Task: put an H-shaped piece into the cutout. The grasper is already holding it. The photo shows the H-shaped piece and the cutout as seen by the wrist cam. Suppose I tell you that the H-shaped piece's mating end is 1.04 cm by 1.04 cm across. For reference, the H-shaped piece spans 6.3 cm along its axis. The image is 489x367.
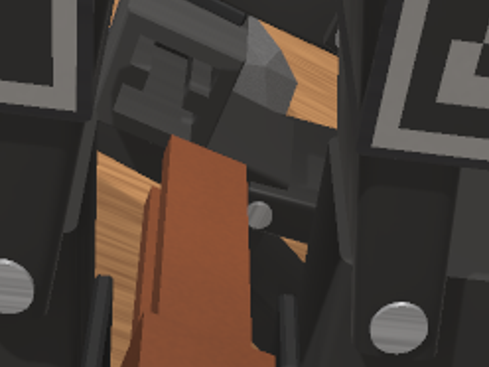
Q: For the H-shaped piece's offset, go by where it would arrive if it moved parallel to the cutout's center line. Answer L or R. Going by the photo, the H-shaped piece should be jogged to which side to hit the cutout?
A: L
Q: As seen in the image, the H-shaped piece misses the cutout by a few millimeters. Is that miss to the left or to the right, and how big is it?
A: To the right, 5 mm
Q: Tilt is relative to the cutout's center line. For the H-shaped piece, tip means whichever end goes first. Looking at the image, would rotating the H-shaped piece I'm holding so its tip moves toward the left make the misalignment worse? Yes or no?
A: Yes
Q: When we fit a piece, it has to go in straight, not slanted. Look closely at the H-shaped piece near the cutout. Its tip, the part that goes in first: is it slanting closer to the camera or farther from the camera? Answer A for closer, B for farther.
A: B
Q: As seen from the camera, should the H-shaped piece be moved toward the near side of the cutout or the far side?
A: near
